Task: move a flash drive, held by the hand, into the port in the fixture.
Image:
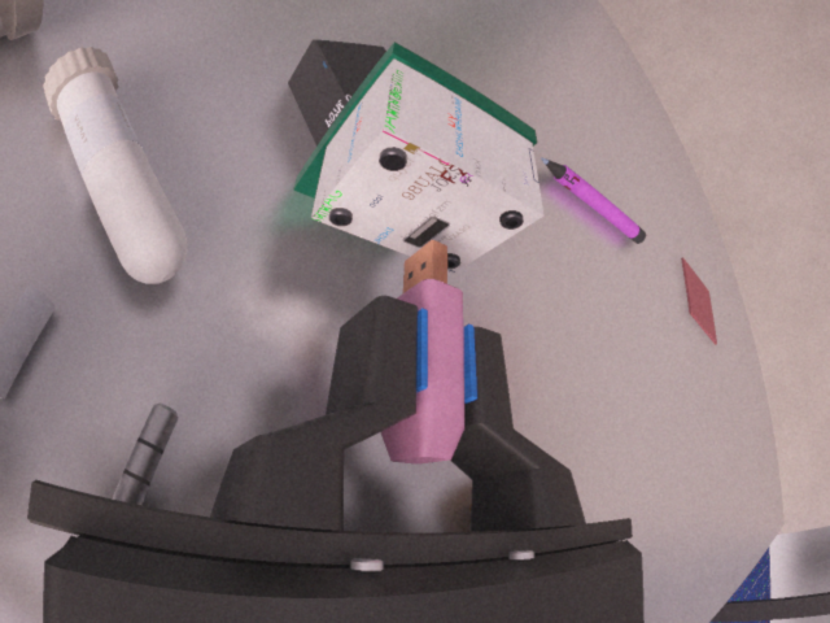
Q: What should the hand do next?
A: It's lined up and straight, so push it straight in.
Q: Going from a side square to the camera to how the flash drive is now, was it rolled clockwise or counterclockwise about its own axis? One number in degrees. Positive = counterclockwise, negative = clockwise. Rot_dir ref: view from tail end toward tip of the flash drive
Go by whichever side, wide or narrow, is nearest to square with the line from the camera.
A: -35
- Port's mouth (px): (426, 232)
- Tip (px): (425, 253)
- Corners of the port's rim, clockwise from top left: (403, 240), (432, 216), (450, 224), (420, 247)
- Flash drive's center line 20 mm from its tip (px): (423, 330)
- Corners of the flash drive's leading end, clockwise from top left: (403, 260), (432, 238), (448, 245), (418, 266)
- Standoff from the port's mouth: 6.1 mm
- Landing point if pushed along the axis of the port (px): (426, 232)
